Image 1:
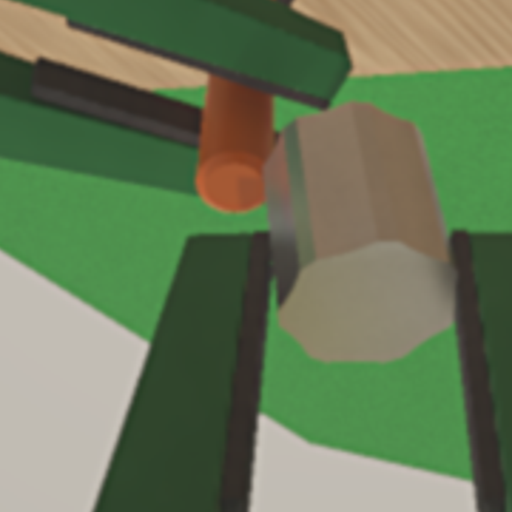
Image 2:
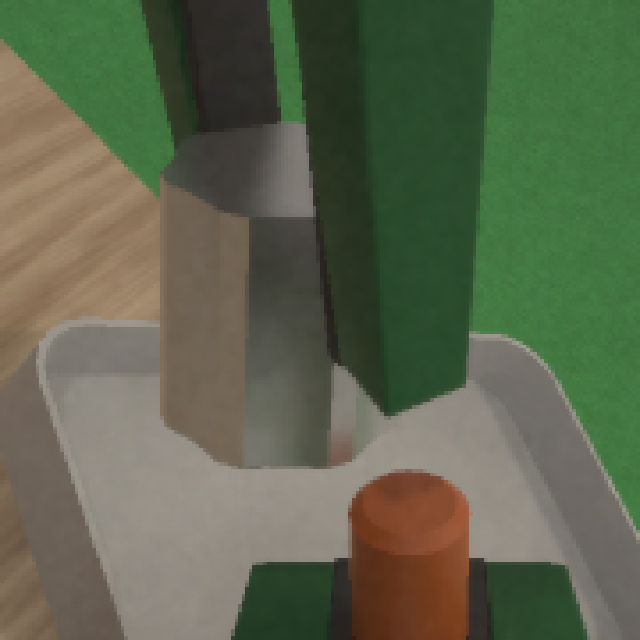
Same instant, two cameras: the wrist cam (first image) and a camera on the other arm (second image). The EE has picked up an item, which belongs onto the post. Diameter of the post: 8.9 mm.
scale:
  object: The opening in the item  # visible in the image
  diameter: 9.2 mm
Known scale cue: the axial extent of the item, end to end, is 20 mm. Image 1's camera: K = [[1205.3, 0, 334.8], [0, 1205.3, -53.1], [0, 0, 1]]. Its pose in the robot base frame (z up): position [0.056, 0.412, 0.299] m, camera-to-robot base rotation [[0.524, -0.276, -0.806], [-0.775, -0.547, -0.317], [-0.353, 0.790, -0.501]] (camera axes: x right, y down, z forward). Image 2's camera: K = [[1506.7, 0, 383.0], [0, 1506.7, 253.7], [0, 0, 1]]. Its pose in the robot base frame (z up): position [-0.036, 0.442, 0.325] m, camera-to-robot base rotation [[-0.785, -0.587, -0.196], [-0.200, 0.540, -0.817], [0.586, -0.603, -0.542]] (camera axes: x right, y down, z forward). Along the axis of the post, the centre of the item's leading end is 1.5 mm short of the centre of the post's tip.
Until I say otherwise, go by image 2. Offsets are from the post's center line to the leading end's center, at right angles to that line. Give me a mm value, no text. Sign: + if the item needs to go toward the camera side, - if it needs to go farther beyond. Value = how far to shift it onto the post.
9.5

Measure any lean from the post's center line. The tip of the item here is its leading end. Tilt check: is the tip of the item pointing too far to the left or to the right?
left

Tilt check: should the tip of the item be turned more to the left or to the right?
right

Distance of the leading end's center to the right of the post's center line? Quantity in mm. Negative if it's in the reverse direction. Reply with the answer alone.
-9.5

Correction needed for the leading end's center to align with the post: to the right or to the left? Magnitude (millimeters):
Right, 9.5 mm

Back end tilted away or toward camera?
away
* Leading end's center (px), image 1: (344, 161)
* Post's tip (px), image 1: (234, 188)
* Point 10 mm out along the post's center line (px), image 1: (231, 247)
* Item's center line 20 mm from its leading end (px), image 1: (370, 305)
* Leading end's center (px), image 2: (280, 408)
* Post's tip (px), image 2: (409, 501)
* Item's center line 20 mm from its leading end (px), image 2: (289, 170)
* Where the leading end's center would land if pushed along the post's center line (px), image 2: (281, 423)
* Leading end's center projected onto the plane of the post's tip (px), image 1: (344, 153)
